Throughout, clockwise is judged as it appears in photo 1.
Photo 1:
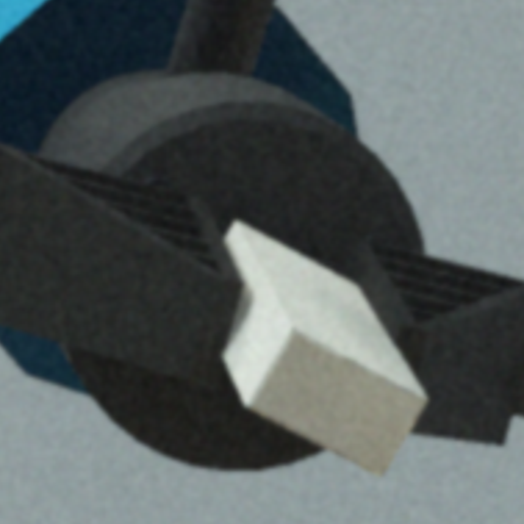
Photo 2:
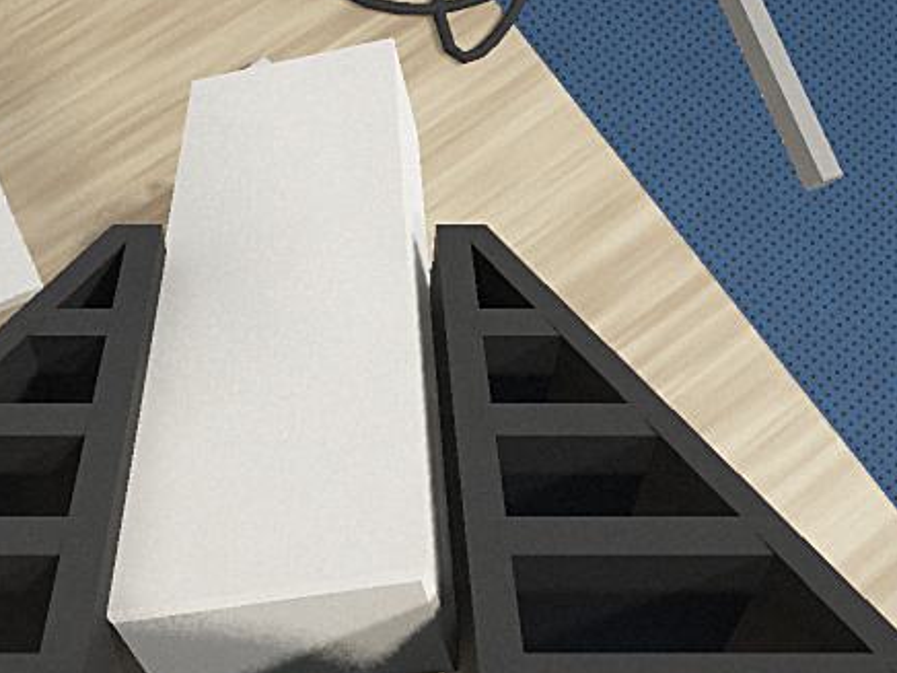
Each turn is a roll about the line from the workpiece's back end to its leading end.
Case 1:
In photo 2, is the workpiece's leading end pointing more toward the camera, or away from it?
away
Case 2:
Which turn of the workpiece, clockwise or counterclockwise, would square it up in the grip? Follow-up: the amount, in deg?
counterclockwise, 14°
